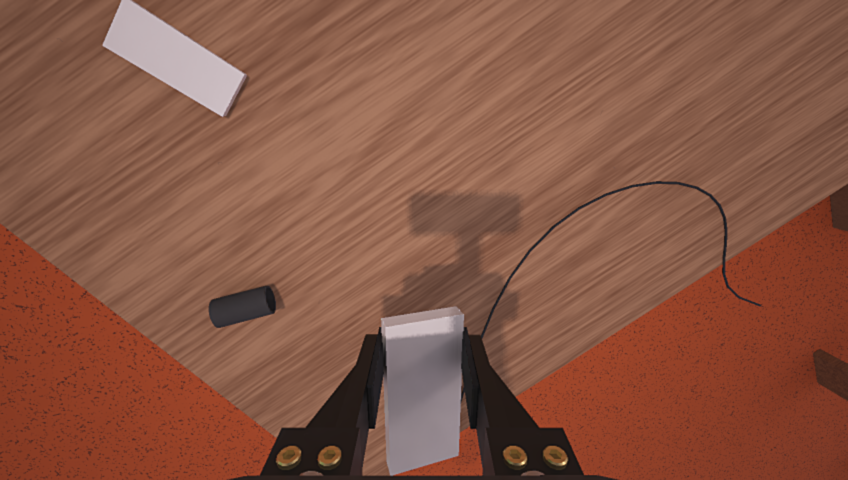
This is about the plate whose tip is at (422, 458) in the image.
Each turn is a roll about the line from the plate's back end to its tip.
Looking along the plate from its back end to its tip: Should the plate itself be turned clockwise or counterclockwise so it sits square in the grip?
clockwise
